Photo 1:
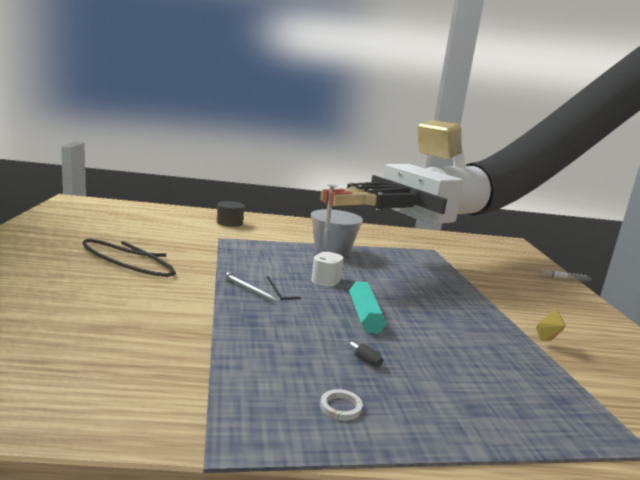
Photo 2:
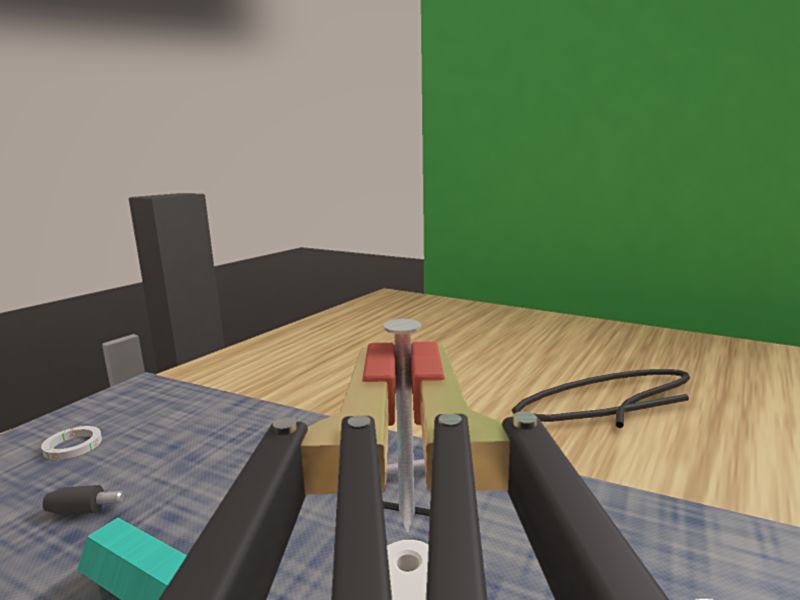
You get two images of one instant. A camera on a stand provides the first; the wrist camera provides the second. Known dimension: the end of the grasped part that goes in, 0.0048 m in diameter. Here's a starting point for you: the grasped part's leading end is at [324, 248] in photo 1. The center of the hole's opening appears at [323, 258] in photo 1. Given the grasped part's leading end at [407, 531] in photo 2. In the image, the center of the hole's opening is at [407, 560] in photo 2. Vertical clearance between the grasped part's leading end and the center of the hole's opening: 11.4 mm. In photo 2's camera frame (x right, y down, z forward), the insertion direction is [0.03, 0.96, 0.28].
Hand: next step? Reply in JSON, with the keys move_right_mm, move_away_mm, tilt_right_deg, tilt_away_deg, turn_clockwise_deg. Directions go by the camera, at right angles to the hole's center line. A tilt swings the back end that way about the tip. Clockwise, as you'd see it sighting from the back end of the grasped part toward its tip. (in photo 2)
{"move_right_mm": -0.1, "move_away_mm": 0.0, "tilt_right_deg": 0, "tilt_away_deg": 0, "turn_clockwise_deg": 0}
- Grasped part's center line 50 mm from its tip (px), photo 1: [330, 203]
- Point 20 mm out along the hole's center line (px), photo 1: [325, 241]
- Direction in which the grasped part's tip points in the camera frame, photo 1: [-0.11, 0.95, 0.31]
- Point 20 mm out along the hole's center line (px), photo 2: [406, 508]
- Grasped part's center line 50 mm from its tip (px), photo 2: [403, 389]
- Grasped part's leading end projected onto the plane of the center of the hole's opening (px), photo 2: [408, 560]
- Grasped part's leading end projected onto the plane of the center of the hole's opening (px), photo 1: [323, 258]
